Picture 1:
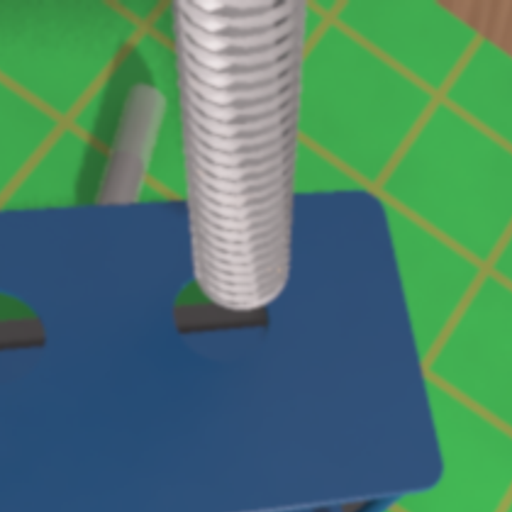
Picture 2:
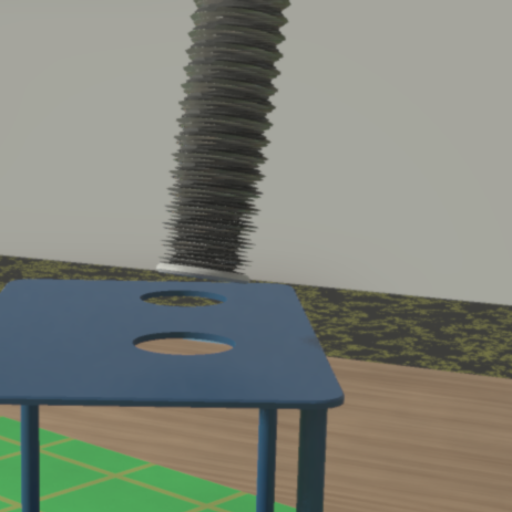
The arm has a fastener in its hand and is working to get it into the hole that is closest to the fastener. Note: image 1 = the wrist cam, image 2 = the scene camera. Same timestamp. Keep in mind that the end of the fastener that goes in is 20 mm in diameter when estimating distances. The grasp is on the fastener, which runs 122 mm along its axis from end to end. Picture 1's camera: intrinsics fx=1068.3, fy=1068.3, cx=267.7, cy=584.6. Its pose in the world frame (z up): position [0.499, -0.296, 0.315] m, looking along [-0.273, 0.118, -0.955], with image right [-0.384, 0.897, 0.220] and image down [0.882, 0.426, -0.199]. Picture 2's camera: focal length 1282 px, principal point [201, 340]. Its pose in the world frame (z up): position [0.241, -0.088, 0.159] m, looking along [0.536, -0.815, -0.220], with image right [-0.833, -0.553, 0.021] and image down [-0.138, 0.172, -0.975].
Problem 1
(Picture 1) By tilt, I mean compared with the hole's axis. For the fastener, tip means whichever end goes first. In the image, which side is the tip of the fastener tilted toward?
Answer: Right
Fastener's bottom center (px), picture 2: [202, 278]
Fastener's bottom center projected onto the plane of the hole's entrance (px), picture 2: [201, 345]
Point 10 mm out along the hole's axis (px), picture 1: [230, 295]
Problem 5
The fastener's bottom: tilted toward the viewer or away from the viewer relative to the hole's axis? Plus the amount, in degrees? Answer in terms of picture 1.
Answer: Toward, 1 degree
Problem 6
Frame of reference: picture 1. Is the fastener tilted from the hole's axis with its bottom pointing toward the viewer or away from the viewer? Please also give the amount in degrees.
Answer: Toward, 1 degree
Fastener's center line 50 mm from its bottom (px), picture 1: [240, 96]
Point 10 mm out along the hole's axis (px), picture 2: [185, 295]
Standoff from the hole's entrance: 14.1 mm
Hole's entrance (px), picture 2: [184, 342]
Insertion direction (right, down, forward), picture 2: [-0.02, 0.98, 0.22]
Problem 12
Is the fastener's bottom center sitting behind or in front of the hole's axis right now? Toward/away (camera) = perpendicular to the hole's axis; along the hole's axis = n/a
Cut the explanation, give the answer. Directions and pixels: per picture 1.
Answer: Behind
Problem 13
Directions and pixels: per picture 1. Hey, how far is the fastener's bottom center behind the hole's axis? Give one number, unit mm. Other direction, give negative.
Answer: +4.2
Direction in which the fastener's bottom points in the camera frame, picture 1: [-0.02, 0.29, 0.96]
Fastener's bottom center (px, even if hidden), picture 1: [241, 269]
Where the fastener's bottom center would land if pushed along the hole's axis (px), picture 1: [229, 300]
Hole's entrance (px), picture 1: [221, 315]
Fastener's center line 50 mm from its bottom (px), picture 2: [237, 33]
